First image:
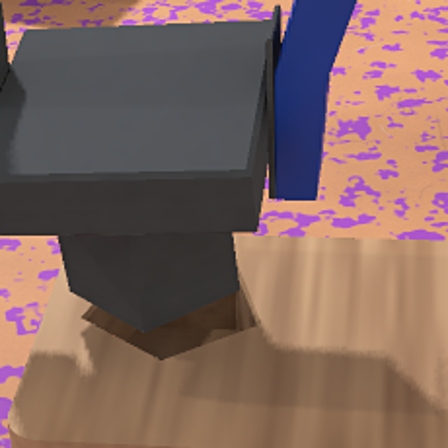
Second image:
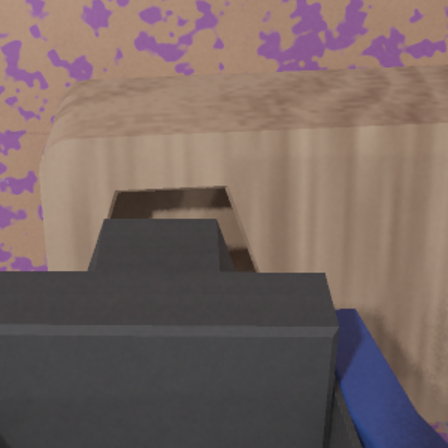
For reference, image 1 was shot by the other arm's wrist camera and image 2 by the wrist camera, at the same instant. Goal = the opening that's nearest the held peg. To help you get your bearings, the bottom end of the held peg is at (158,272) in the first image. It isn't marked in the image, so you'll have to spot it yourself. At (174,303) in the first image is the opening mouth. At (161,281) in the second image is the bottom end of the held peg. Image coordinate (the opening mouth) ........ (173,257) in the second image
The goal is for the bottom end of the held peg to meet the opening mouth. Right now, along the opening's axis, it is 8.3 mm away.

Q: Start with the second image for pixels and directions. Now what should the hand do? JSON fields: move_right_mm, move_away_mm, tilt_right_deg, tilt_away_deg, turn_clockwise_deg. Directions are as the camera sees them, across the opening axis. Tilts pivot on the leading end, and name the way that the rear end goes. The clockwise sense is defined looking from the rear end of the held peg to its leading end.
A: {"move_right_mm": 2.9, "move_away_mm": -0.6, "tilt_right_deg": 4, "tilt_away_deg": -6, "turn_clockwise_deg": -1}

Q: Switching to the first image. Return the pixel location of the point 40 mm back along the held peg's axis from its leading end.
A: (130,112)

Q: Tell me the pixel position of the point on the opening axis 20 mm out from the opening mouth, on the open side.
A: (169,223)

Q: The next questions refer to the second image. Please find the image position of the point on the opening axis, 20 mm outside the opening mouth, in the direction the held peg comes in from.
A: (178,311)

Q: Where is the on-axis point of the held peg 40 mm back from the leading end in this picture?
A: (153,443)

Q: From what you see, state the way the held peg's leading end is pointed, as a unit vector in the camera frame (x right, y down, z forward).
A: [0.03, -0.41, 0.91]

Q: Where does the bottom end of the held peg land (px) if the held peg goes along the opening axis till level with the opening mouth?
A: (160,260)

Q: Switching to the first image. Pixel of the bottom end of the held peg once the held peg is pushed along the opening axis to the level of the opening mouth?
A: (160,305)
